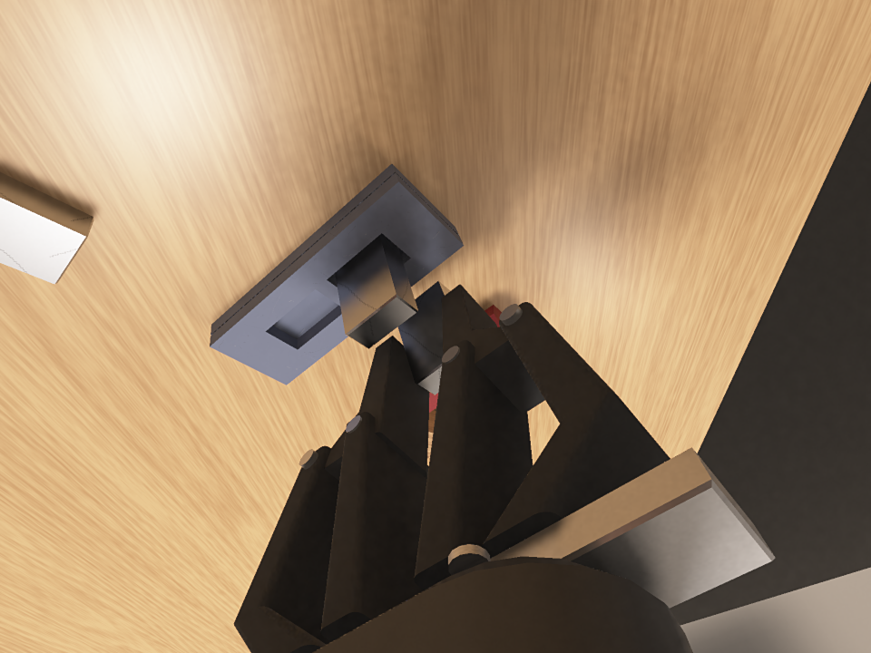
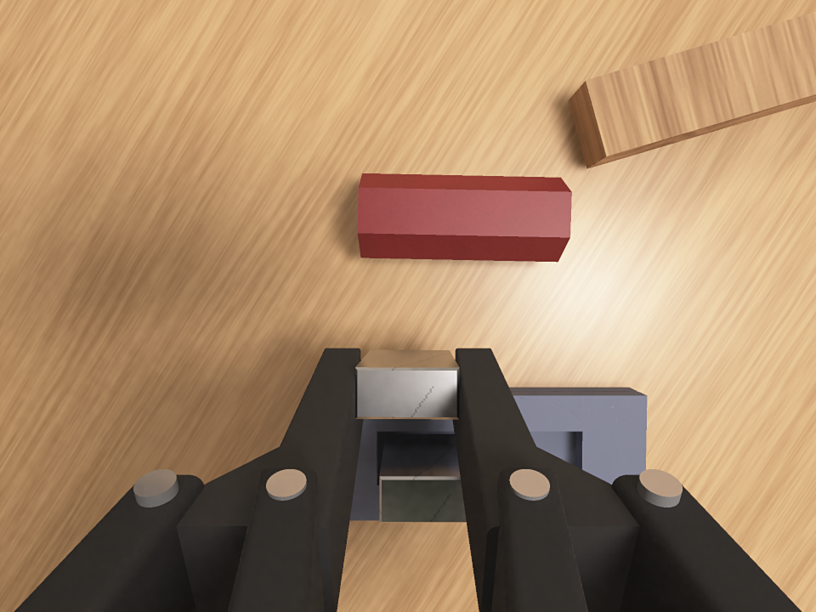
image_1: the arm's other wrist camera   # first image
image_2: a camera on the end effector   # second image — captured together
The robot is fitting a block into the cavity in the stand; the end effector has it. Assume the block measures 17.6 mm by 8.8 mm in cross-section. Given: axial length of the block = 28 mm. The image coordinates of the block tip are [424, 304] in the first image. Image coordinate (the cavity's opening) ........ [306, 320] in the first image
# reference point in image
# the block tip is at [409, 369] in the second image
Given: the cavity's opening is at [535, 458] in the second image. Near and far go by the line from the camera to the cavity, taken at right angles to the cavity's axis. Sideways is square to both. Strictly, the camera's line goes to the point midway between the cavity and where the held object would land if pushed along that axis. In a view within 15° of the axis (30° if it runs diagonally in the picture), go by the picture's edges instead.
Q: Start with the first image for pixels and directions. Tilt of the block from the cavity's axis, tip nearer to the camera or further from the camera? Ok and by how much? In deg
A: 0°
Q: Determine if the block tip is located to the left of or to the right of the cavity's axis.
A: Right
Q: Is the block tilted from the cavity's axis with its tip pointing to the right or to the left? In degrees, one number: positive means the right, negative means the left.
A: -1
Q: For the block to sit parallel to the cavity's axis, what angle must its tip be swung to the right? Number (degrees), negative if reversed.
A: 1
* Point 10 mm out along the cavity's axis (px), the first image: [308, 344]
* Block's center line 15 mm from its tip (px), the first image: [437, 338]
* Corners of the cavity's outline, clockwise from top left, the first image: [265, 331], [315, 289], [346, 310], [297, 349]
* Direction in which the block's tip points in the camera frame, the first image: [-0.26, -0.68, 0.69]
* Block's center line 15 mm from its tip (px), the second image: [408, 380]
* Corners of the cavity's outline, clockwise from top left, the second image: [489, 431], [582, 431], [581, 485], [489, 485]
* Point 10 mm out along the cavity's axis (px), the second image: [547, 474]
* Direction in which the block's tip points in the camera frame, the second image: [0.02, -0.02, 1.00]
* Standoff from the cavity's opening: 2.6 mm
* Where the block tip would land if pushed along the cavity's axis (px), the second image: [409, 367]
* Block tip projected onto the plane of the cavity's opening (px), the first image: [422, 299]
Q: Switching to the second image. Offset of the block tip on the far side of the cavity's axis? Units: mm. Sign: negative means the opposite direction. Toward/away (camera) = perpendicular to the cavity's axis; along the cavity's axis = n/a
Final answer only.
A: -32.0
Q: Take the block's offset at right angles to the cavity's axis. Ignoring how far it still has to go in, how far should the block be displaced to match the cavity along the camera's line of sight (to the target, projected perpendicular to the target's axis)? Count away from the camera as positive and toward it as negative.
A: +32.0 mm
